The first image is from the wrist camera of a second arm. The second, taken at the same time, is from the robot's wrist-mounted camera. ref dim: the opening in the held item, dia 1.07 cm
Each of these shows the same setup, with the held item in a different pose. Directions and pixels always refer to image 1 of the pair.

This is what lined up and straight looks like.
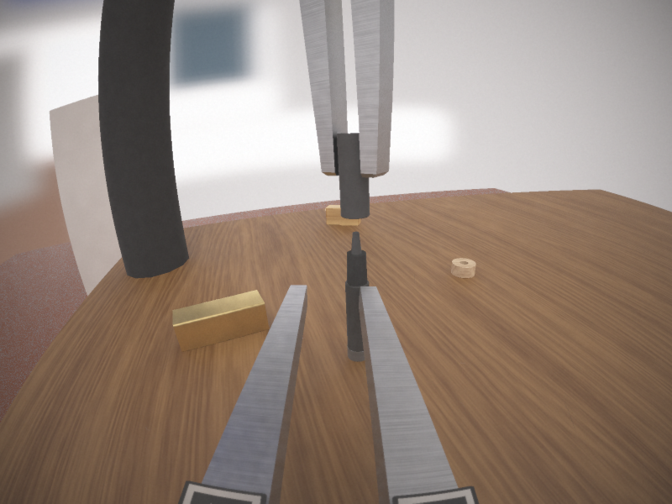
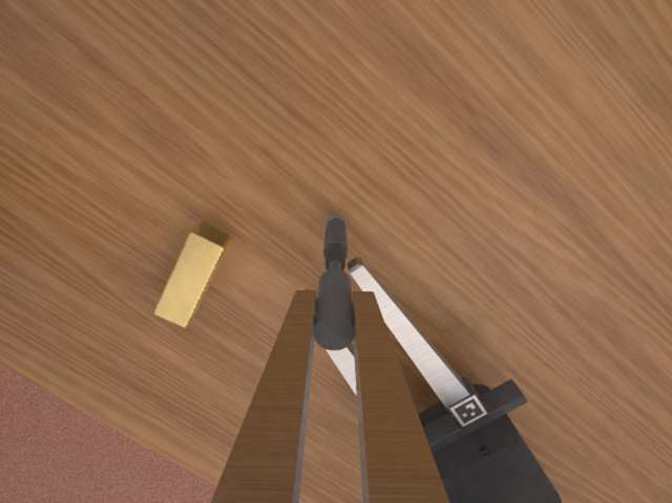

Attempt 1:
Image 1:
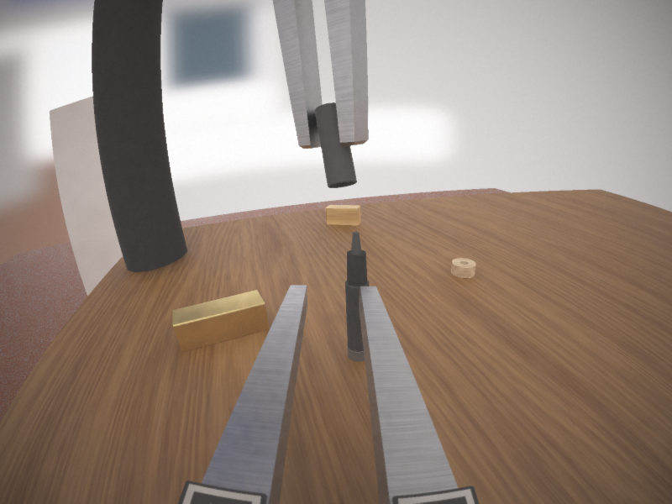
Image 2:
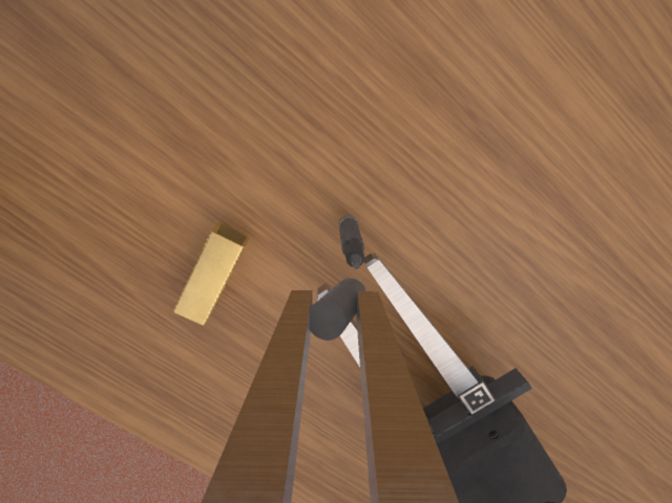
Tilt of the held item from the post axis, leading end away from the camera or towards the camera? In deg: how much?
18.5° towards
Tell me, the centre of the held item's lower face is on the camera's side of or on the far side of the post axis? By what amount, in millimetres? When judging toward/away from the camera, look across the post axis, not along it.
0.3 mm to the camera's side
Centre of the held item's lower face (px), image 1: (342, 185)
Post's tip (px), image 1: (355, 232)
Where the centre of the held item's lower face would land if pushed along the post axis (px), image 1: (344, 233)

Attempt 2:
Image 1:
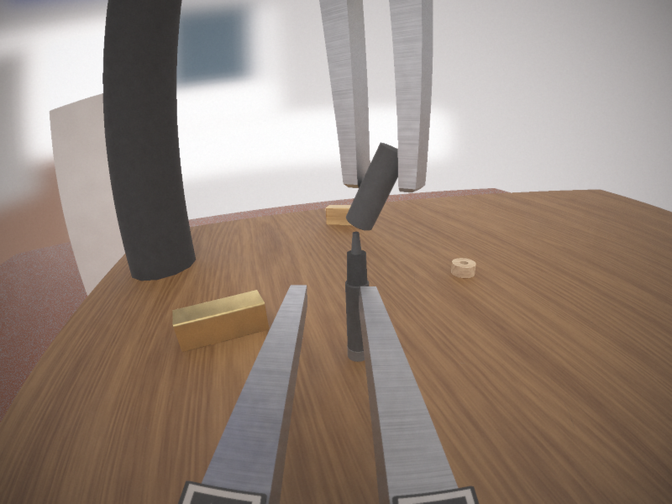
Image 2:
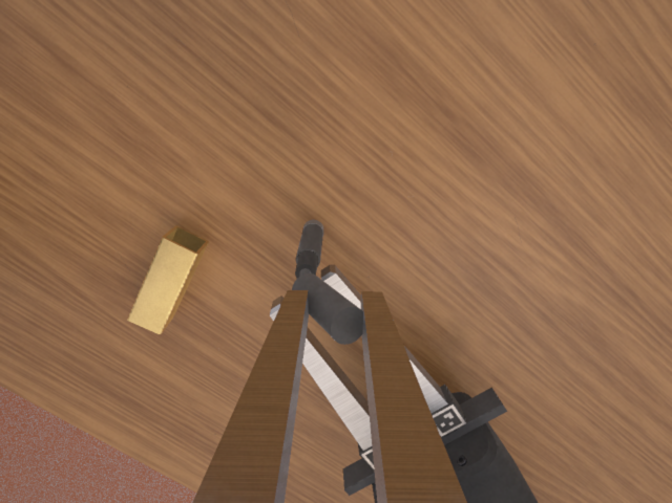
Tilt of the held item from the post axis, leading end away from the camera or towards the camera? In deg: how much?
9.1° away
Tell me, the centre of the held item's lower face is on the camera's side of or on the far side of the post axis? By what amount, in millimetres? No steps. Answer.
0.7 mm to the camera's side
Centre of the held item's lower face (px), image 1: (358, 222)
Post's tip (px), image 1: (355, 232)
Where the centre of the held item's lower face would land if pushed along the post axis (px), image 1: (359, 232)
